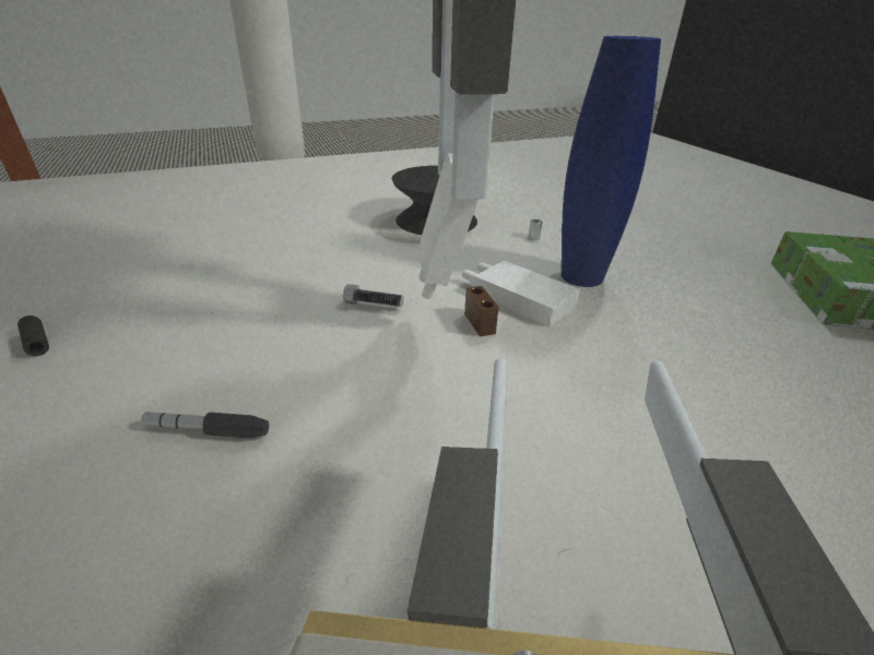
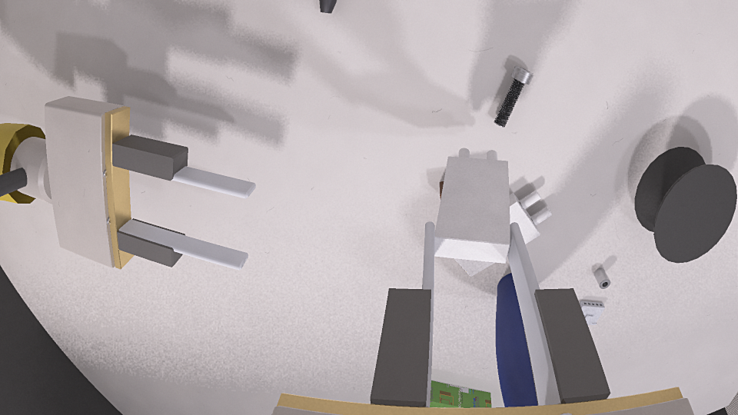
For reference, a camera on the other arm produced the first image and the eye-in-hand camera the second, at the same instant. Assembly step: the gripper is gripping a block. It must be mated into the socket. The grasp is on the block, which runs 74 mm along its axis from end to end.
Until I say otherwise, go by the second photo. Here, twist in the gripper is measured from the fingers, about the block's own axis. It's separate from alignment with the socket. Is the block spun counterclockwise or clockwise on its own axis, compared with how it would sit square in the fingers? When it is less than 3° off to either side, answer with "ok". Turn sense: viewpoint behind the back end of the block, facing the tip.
ok

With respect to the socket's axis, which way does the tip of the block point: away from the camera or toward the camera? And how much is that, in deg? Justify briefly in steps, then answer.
If it were straight, the block would be seen about 22° from end-on
It's seen about 35° from end-on
Its back end leans 35 - 22 = 13° away from the camera, so its tip points toward the camera
So: Toward, 13°

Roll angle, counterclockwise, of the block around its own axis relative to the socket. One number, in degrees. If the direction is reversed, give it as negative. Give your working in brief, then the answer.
Across its tip, its midline runs from (458, 151) to (497, 154)
Matched to the socket, that would run from (459, 153) to (497, 152)
So it's rolled about 8° clockwise
So: -8

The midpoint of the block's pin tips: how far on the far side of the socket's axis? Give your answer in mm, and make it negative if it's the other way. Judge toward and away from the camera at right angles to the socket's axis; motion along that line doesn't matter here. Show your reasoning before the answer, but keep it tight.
The second photo: tip at (478, 153), socket at (461, 199)
The first photo: tip at (425, 288), socket at (481, 297)
Let g be the gap along the axis, d the offset away from the second photo's camera, and s the offset to the right in the second photo
s ≈ 15.7 mm
In the second photo it looks -25.1 mm out along the axis: 0.47 g + 0.88 d - 0.06 s = -25.1
In the first photo it looks 3.0 mm out along the axis: 0.87 g + 0.25 d + 0.43 s = 3.0
Solving: g = 4.2 mm, d = -29.7 mm
So: -29.7

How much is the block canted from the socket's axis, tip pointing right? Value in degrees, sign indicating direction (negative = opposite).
11

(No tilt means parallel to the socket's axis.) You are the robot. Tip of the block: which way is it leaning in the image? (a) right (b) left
a

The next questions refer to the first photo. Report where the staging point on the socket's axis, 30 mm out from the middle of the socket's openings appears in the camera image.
(485, 250)

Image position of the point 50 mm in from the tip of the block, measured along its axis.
(450, 211)

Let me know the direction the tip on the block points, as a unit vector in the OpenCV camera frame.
[-0.28, 0.73, 0.62]

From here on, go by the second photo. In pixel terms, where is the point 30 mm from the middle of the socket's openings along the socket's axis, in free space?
(465, 224)

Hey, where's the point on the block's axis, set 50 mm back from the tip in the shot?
(474, 212)

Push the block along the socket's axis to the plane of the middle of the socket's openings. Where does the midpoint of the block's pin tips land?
(477, 150)

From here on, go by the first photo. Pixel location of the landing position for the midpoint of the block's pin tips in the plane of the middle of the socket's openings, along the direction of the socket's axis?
(425, 294)
